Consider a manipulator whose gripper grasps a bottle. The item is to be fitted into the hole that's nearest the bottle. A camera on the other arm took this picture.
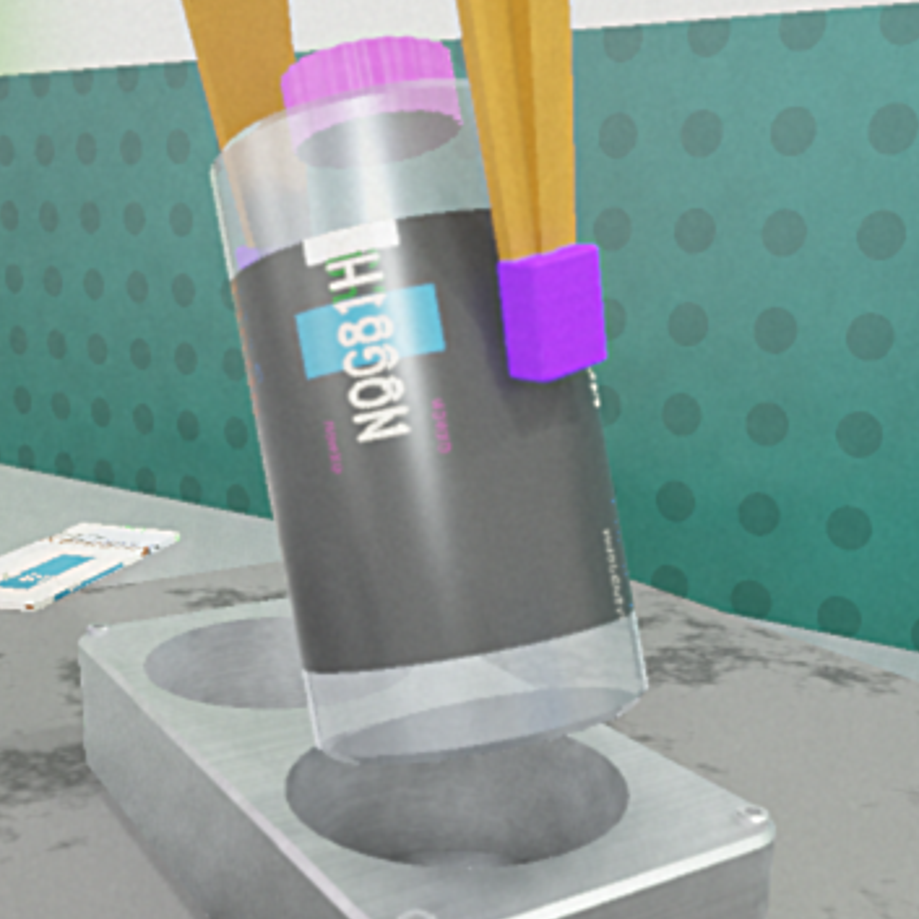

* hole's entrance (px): (456, 781)
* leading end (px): (483, 722)
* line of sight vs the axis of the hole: 64°
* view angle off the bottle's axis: 80°
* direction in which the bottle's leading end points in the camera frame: [0.18, 0.98, 0.04]
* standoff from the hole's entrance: 9 mm
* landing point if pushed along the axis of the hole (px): (481, 771)
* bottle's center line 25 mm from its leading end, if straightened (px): (487, 585)

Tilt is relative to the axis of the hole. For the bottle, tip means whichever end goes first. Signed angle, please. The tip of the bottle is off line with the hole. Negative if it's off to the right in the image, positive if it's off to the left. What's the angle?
-12°

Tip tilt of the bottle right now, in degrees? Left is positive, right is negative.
-12°

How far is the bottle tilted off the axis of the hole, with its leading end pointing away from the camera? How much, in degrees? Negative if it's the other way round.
-13

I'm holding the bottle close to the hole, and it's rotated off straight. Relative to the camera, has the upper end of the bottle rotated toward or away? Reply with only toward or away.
away

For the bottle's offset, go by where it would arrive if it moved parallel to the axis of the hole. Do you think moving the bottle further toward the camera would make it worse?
No

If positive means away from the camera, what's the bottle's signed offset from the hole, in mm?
+4 mm

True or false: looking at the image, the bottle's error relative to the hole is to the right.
True

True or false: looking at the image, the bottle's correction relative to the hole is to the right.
False
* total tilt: 17°
